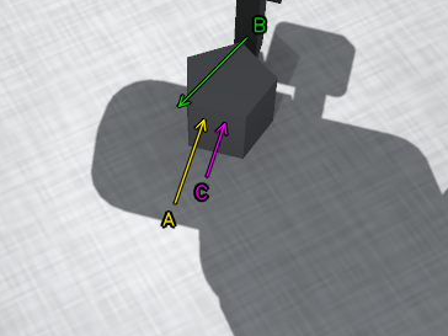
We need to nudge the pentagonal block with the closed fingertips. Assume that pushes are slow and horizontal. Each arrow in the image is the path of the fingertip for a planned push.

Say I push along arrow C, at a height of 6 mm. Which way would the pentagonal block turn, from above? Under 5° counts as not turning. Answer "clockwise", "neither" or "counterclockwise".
neither
